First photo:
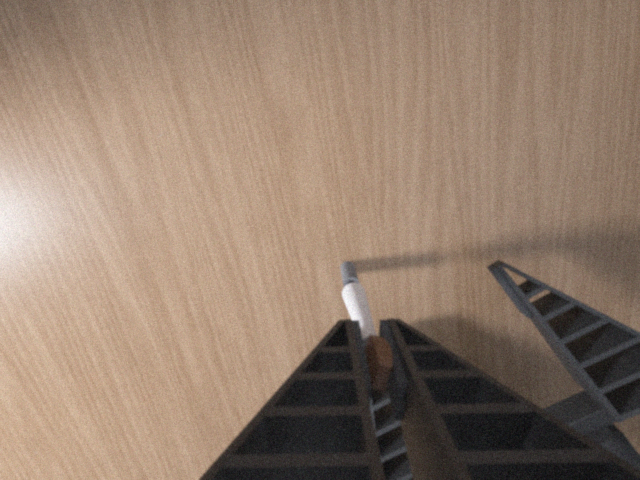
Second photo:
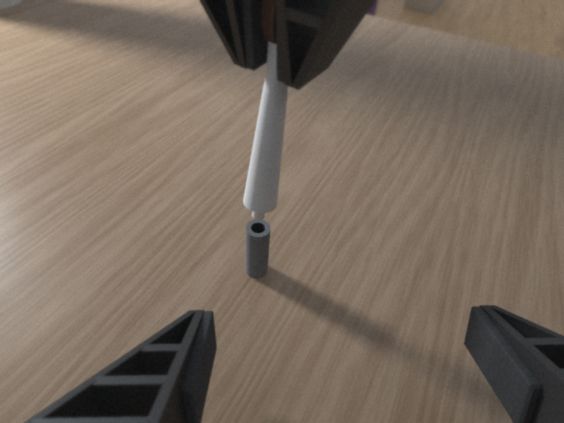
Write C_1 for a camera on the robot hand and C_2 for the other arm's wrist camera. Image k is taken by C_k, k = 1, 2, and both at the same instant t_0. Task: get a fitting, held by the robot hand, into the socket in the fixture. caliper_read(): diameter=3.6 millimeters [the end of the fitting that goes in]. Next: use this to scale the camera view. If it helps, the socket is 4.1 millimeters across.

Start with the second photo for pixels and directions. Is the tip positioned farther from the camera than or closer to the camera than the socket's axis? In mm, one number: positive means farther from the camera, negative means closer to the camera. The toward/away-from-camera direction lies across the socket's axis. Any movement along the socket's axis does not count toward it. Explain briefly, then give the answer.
The second photo: tip at (258, 216), socket at (258, 227)
The first photo: tip at (352, 289), socket at (351, 284)
Let g be the gap along the axis, d the offset away from the second photo's camera, and s the offset to the right in the second photo
s ≈ -0.1 mm
In the second photo it looks 3.2 mm out along the axis: 0.68 g + 0.73 d = 3.2
In the first photo it looks 2.0 mm out along the axis: 0.43 g - 0.82 d - 0.38 s = 2.0
Solving: g = 4.7 mm, d = 0.0 mm
Answer: 0.0
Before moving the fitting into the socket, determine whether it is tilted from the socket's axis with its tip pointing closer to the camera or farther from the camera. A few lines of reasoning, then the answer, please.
If it were straight, the fitting would be seen about 45° from end-on
It's seen about 50° from end-on
Its rear end leans 50 - 45 = 5° farther from the camera, so its tip points closer to the camera
Answer: Closer
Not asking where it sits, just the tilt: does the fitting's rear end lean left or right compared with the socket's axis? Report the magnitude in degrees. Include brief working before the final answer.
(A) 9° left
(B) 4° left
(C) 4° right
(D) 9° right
Tip at (258, 216)
30 mm back along its center line: (271, 119)
If it were straight, that would be at (261, 124)
The difference has a component of 9.8 px right
At about 4.3 px/mm, that's 9.8 / 4.3 = 2.3 mm
Its rear end leans asin(2.3 / 30) = 4° that way, so its tip points left
Answer: C
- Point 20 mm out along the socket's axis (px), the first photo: (357, 307)
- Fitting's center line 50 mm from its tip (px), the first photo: (372, 349)
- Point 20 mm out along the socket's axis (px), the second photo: (260, 174)
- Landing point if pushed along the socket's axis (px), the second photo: (257, 227)
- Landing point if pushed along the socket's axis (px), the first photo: (351, 284)
